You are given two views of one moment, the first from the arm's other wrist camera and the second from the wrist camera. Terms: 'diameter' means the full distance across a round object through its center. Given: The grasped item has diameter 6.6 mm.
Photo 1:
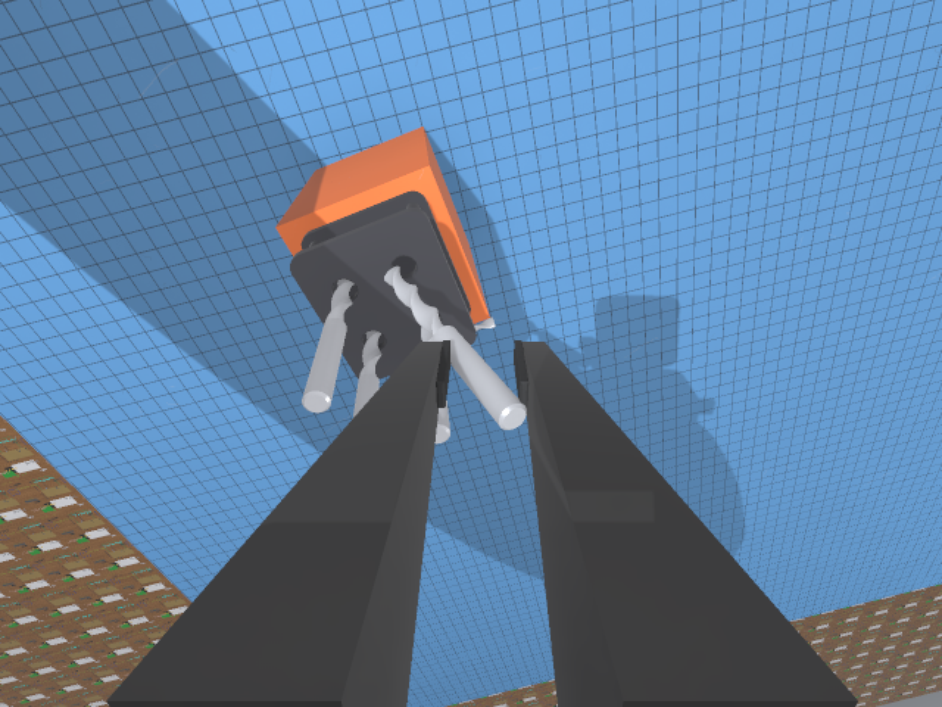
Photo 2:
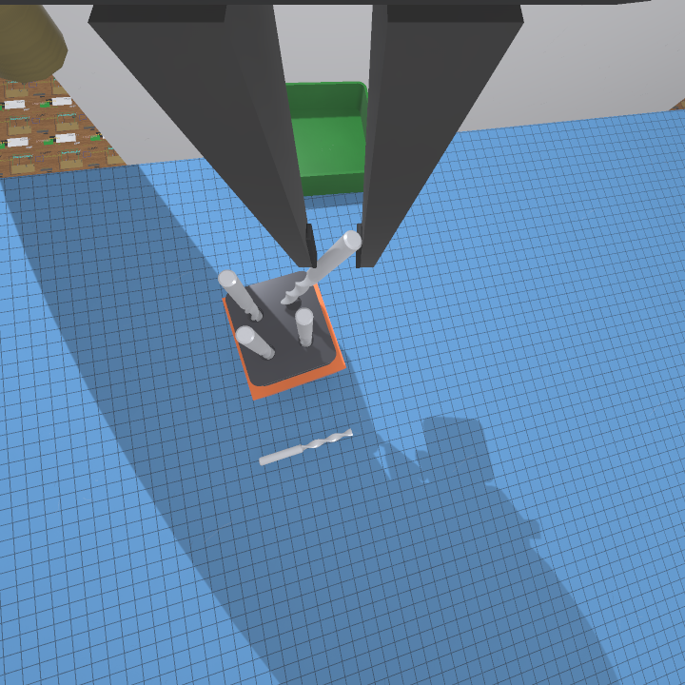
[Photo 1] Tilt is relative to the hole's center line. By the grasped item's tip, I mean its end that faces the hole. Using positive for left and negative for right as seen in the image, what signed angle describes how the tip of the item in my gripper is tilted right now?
19.1°
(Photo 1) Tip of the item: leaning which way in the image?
Left
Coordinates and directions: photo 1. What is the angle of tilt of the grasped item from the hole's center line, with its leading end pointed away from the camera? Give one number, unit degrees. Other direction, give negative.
3.0
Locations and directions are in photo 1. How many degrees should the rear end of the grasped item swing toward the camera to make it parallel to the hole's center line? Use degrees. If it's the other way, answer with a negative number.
-3.0
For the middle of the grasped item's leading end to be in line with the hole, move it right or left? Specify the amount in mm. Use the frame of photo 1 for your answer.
right, 4.0 mm
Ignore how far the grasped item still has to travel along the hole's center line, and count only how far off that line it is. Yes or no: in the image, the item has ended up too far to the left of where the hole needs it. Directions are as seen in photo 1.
Yes
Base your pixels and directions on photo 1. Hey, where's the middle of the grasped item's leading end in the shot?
x=391, y=273
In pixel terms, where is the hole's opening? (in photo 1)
x=404, y=267
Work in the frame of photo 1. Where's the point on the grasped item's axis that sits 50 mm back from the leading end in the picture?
x=452, y=345
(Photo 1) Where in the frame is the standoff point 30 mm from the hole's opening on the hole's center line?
x=403, y=309
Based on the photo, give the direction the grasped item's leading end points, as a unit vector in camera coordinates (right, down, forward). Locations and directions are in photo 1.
[-0.45, -0.47, 0.76]
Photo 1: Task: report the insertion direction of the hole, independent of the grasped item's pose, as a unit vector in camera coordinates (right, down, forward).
[-0.13, -0.53, 0.84]
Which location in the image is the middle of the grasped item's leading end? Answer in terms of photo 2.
x=285, y=300
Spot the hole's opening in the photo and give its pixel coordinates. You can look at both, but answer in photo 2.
x=293, y=302
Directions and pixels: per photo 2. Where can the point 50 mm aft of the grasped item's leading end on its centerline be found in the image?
x=318, y=271
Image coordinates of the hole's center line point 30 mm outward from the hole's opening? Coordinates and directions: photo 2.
x=290, y=286
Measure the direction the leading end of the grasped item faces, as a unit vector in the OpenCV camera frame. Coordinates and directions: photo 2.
[-0.45, 0.15, 0.88]
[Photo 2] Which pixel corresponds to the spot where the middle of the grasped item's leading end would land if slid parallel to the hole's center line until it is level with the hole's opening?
x=286, y=302
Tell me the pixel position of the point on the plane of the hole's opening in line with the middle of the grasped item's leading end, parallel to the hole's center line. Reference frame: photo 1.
x=392, y=268
